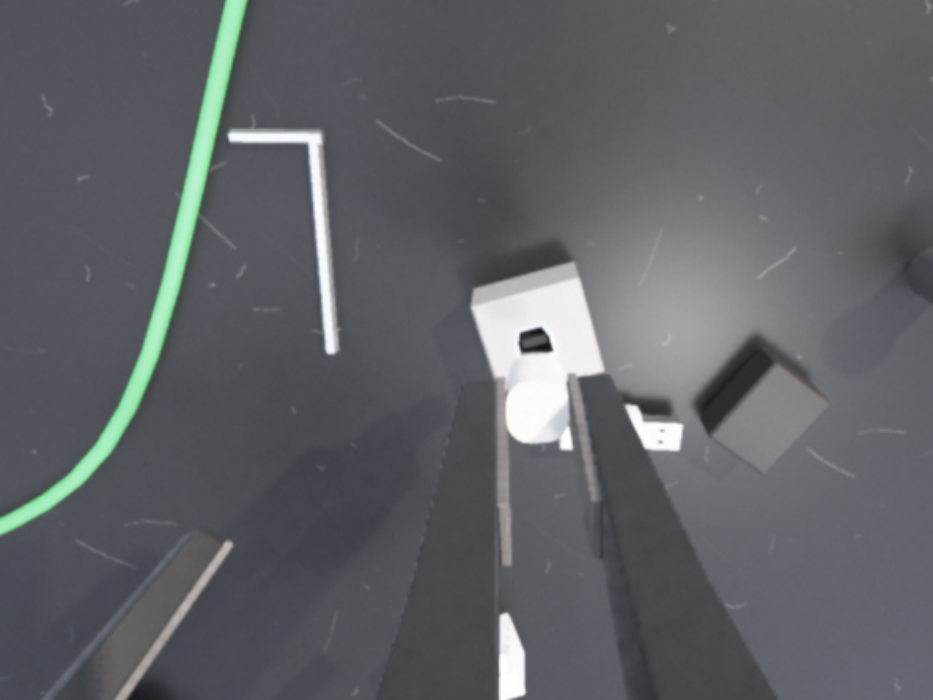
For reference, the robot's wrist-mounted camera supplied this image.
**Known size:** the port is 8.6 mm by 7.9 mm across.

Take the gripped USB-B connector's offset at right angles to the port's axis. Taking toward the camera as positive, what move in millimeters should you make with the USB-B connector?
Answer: -1.4 mm
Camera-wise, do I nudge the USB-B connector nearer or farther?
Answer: farther
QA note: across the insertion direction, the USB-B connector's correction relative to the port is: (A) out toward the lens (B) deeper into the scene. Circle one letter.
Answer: B
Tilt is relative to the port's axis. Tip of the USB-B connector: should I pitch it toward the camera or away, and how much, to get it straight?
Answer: Toward, 9°
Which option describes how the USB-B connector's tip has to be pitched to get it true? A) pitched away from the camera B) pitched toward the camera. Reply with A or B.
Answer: B
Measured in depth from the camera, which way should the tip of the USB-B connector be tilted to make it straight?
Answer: Toward the camera
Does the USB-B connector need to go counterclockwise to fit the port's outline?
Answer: Yes
